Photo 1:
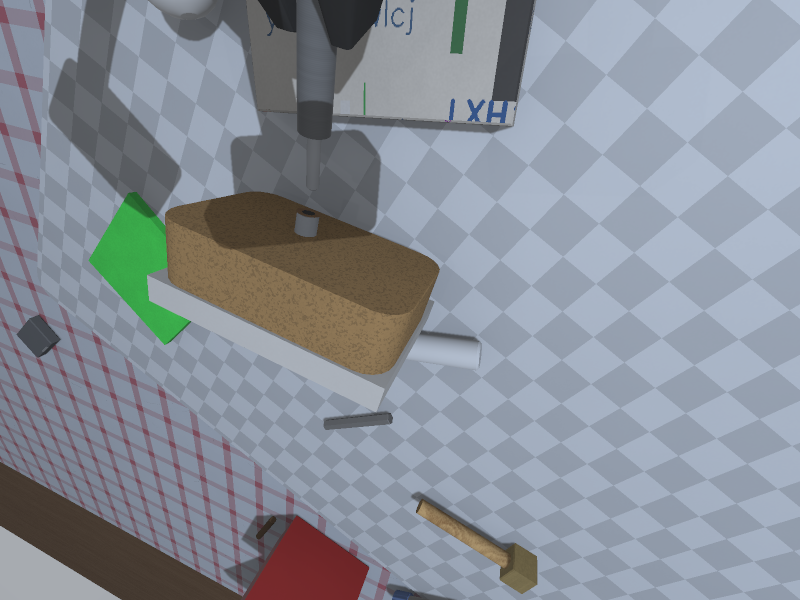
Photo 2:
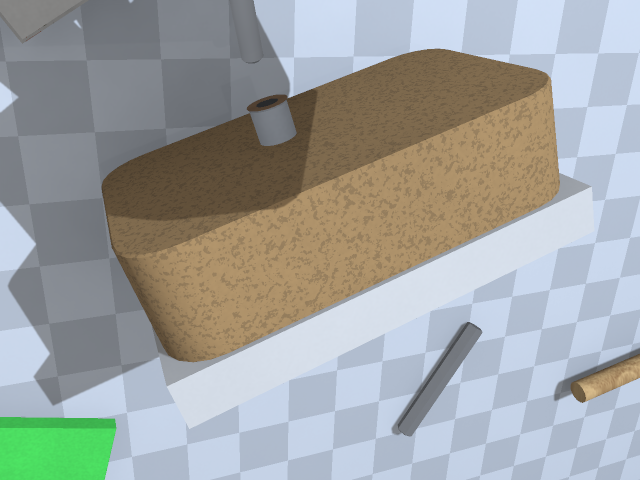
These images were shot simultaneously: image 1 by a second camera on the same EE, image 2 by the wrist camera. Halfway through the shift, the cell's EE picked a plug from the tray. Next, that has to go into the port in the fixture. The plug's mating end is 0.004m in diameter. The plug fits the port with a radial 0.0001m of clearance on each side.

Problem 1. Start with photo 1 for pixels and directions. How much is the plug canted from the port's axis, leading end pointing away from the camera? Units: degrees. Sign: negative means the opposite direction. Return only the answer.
17
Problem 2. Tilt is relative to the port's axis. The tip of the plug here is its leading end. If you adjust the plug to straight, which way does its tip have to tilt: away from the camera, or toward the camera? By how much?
Toward the camera, 17 degrees
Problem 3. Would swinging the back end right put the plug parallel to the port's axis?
yes
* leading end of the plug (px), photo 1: [312, 188]
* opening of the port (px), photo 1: [308, 212]
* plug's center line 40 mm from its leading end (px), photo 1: [317, 37]
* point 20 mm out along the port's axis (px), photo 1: [318, 149]
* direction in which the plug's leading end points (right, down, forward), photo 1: [-0.21, 0.65, 0.73]
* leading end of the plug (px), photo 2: [252, 59]
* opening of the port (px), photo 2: [267, 102]
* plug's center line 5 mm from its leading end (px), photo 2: [247, 33]
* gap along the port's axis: 0.008 m
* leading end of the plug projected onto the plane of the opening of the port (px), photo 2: [267, 102]
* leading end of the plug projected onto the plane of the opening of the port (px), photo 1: [308, 212]
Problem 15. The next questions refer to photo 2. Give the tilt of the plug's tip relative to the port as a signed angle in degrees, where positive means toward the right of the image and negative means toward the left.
-6°
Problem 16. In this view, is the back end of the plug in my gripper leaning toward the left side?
No
